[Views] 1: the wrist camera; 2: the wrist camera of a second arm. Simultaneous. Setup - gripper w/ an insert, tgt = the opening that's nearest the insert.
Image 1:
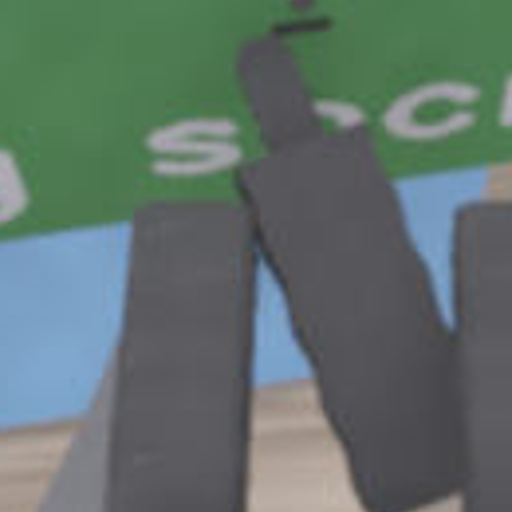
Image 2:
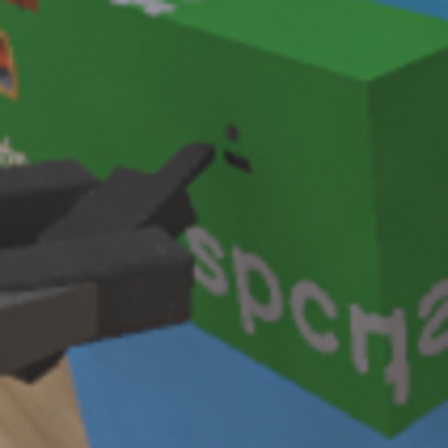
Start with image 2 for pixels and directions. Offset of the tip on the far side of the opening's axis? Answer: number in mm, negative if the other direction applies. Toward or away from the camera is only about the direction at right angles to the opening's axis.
2.5

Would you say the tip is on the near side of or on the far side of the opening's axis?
Far side

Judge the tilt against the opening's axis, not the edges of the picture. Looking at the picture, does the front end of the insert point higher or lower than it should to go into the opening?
higher

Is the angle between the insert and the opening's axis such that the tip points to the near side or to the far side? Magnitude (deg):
Far side, 4°

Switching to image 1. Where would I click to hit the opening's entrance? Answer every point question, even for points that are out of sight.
[302, 27]

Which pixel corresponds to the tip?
[255, 39]

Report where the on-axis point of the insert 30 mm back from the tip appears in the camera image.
[408, 424]

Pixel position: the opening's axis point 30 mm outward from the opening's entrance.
[376, 407]

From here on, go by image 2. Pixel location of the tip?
[206, 146]

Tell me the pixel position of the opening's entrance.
[237, 161]

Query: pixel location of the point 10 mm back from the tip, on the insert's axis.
[152, 198]

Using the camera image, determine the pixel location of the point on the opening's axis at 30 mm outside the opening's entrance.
[5, 265]

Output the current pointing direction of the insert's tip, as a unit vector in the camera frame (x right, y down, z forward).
[0.52, -0.64, 0.57]

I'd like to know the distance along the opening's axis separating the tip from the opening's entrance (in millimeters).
1.4 mm

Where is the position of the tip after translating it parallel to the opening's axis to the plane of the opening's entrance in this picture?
[215, 141]

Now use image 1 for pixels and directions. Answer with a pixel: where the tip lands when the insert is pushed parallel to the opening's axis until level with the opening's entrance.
[252, 23]

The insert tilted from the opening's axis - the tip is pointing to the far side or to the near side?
Near side
